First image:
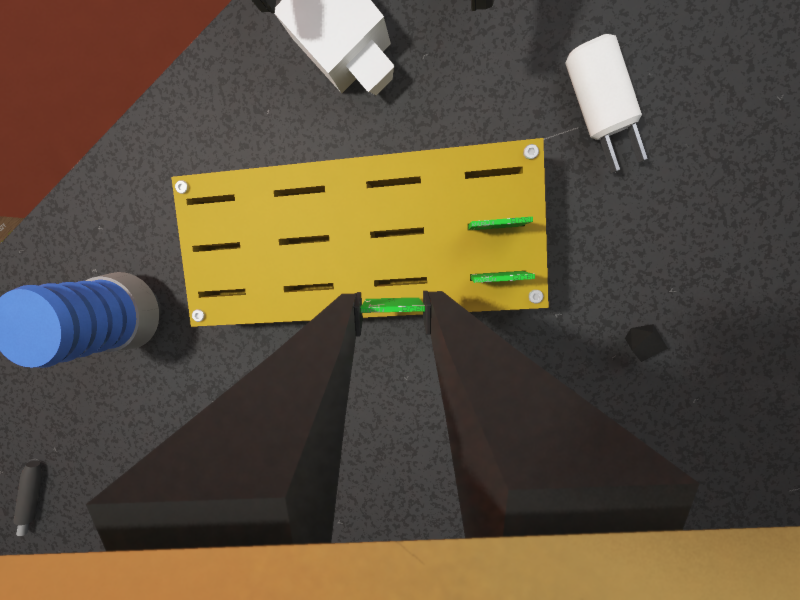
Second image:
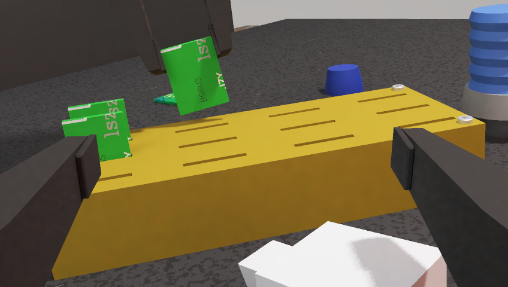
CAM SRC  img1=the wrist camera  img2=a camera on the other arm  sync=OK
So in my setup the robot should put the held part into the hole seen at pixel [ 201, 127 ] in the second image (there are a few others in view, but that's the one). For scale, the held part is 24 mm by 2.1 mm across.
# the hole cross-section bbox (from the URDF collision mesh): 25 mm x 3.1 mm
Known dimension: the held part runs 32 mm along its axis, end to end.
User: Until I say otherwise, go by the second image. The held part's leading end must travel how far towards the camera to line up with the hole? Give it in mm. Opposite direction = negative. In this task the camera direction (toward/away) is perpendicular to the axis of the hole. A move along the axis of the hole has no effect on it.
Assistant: 7.8

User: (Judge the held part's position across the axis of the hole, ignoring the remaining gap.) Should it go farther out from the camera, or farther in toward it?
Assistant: Farther in toward the camera, 7.8 mm.

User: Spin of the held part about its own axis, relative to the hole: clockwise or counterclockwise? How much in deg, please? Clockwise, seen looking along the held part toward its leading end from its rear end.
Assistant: clockwise, 2.8 degrees

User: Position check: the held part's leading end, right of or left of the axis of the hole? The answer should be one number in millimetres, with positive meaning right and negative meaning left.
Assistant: 2.8

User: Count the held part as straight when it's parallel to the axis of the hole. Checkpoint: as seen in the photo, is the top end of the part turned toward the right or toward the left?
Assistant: left
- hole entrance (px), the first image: x=400, y=281
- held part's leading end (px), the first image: x=392, y=300
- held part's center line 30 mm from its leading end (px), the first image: x=392, y=308
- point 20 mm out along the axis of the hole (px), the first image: x=394, y=285
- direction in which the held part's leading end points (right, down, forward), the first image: [-0.02, -0.11, 0.99]
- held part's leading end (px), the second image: x=205, y=108
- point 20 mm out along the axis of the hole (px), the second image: x=195, y=85
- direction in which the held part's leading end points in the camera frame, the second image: [0.24, 0.91, 0.35]
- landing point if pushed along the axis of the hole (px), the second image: x=207, y=122
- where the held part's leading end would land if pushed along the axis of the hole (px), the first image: x=394, y=298

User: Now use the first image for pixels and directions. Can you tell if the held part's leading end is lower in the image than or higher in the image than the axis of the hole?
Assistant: lower

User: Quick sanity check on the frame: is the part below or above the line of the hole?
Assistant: Below
